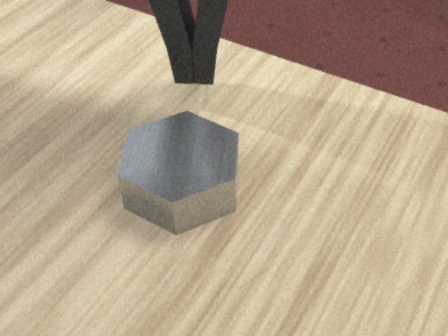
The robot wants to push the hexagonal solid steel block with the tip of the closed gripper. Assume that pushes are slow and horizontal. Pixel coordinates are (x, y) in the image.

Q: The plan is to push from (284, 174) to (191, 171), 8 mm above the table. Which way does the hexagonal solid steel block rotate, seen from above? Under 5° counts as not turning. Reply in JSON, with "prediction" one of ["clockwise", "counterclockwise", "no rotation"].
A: {"prediction": "no rotation"}

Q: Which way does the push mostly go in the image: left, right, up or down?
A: left
